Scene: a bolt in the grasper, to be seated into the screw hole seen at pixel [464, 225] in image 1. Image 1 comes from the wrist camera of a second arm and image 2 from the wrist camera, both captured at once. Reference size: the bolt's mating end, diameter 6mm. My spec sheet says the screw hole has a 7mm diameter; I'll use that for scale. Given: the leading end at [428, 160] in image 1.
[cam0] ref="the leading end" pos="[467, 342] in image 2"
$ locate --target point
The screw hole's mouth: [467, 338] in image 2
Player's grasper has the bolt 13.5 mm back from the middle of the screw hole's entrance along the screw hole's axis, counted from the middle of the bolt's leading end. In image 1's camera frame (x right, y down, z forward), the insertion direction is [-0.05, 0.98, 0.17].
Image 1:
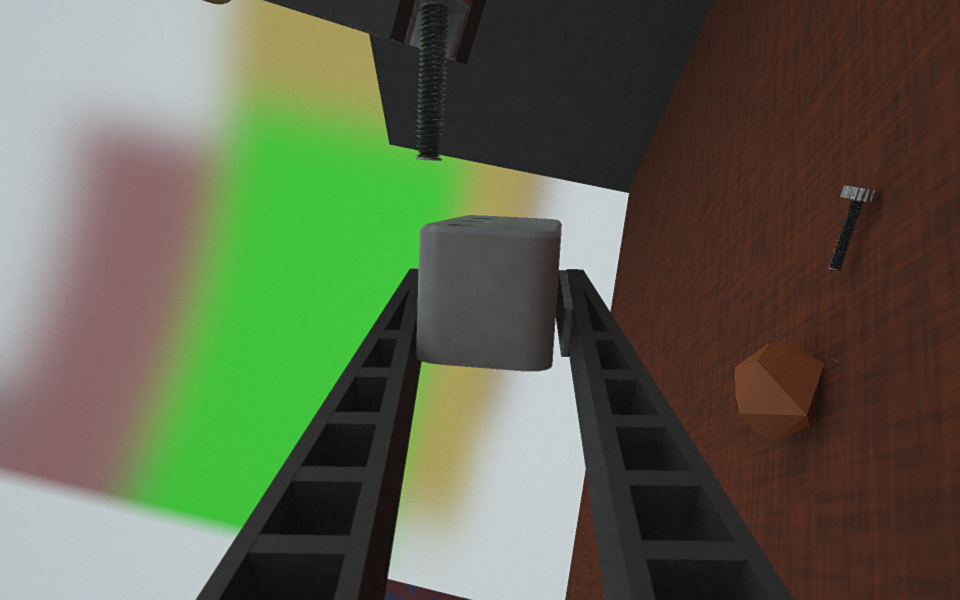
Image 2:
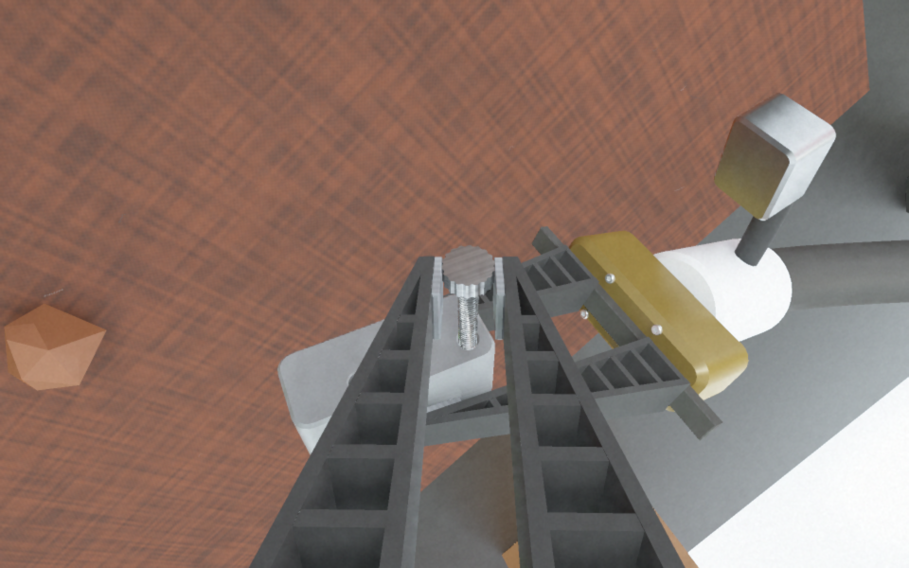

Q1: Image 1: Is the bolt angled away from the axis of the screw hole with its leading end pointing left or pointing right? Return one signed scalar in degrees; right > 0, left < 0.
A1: -1
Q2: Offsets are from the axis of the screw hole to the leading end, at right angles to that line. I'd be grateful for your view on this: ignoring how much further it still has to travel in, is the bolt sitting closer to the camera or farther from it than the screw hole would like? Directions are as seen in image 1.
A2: farther
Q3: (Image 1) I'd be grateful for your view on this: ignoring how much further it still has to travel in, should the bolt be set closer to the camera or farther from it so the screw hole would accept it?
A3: closer
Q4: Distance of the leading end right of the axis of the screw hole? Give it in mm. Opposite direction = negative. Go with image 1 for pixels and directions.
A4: -8.3
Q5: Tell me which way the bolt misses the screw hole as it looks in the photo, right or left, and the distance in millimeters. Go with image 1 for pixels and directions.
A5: Left, 8.3 millimeters
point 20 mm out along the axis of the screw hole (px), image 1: [468, 128]
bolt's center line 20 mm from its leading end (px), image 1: [432, 64]
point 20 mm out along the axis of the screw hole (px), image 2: [468, 304]
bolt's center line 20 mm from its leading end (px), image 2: [468, 303]
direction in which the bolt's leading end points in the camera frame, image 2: [0.01, 0.63, 0.77]
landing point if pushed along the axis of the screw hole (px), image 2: [467, 364]
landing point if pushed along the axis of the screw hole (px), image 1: [426, 222]
